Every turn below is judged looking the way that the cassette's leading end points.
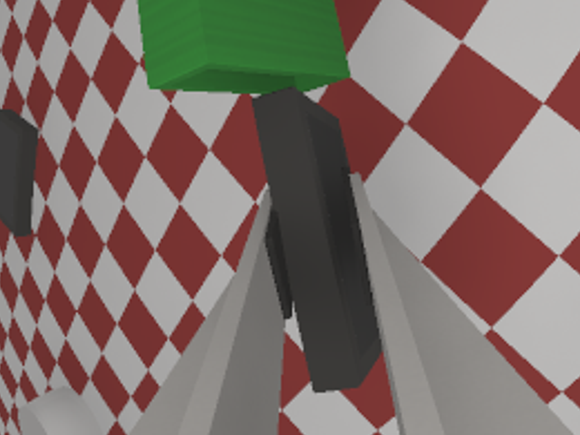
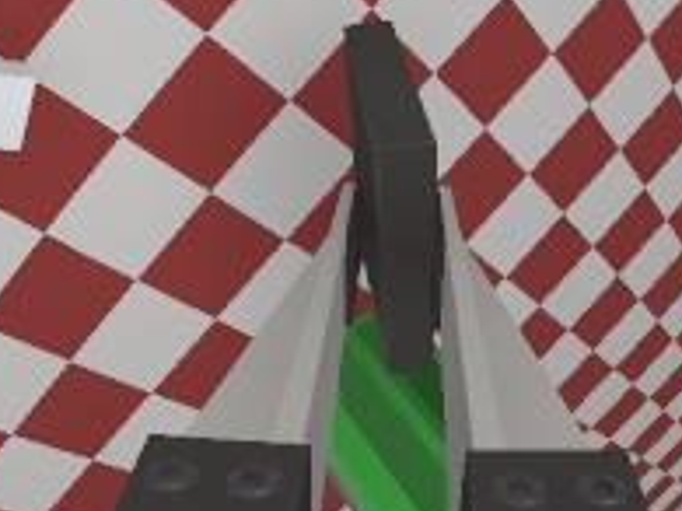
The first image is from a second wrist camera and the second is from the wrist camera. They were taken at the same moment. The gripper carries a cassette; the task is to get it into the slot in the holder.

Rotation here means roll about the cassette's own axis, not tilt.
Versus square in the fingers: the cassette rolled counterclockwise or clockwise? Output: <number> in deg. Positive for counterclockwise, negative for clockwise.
+11.9
